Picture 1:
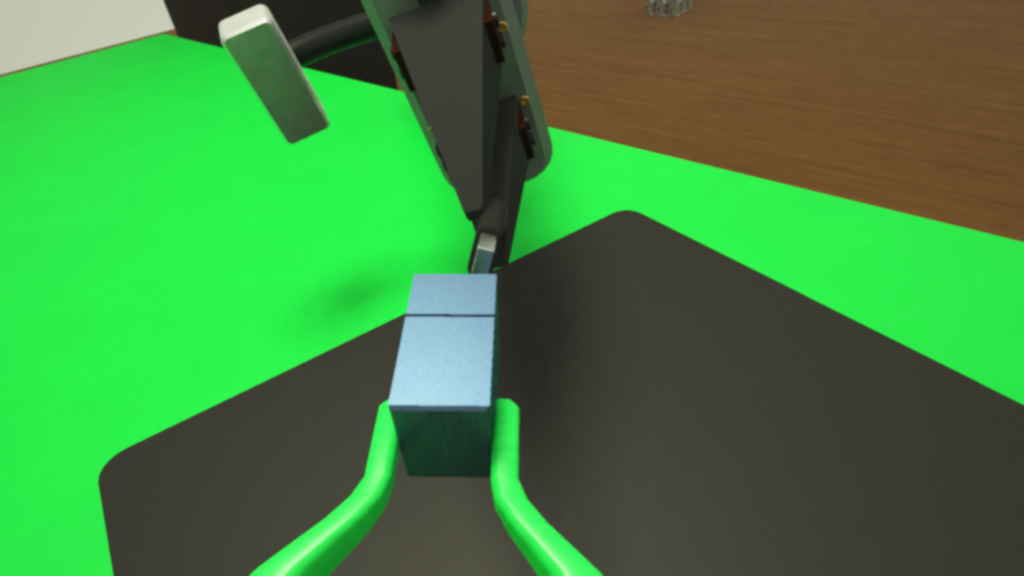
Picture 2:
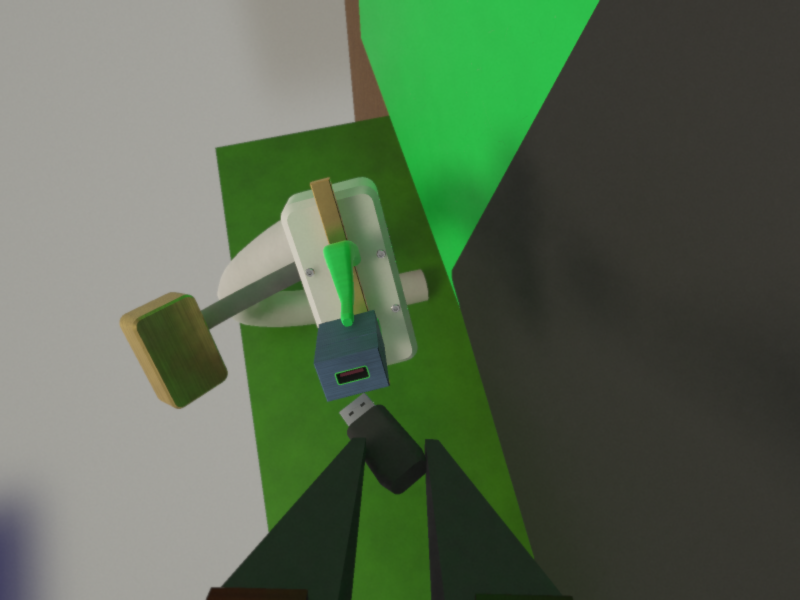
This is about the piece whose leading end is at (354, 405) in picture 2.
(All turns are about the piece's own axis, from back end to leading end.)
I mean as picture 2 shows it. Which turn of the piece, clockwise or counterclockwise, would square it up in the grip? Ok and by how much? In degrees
clockwise, 32°
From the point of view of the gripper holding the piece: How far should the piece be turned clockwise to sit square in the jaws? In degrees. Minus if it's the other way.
32
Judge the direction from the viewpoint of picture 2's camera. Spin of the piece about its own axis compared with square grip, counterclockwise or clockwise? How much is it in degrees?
counterclockwise, 32°
